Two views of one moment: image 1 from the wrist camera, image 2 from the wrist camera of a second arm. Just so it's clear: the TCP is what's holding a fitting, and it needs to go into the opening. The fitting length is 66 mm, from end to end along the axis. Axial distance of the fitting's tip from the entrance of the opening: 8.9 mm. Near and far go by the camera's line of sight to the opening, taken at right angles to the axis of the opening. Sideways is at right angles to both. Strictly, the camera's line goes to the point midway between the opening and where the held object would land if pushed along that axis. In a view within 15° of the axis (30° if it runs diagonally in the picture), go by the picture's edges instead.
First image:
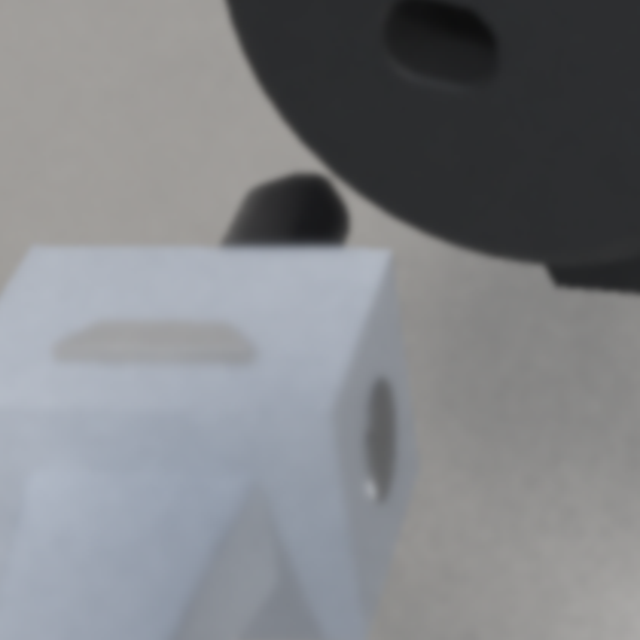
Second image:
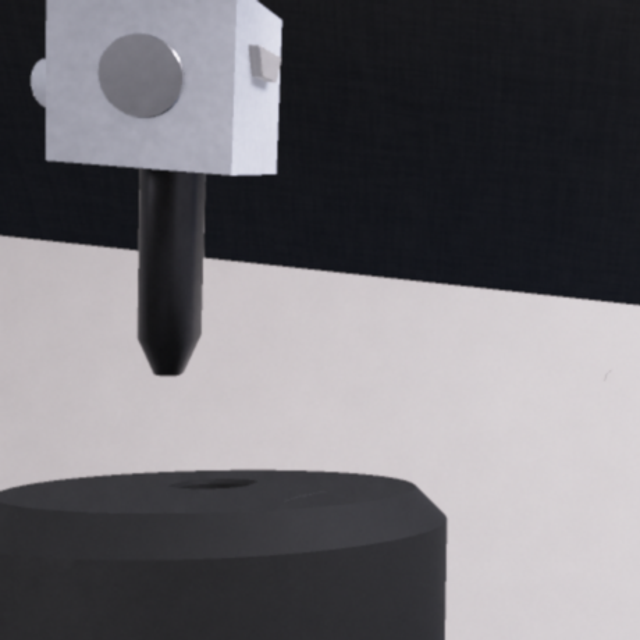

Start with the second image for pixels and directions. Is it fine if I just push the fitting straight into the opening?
No. Swing the fitting's rear end 12° away from the viewer, pivoting on its tip. Roll it 7° clockwise, as seen from its rear end. Shift the fitting 3.8 mm to the right and 6.1 mm toward the viewer. Then guide it straight in.
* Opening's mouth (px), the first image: (437, 43)
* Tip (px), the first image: (308, 189)
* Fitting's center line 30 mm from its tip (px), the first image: (160, 515)
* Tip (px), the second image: (169, 372)
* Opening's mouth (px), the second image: (214, 483)
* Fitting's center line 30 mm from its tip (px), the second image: (177, 9)
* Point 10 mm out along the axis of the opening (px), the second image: (217, 359)
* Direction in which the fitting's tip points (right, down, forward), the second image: [-0.08, 0.99, 0.15]
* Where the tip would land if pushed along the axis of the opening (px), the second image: (165, 477)
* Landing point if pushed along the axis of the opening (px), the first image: (369, 111)
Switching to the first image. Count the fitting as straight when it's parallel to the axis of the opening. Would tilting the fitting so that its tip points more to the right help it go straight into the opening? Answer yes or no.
yes
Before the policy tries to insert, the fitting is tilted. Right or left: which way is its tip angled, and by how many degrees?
Left, 7 degrees
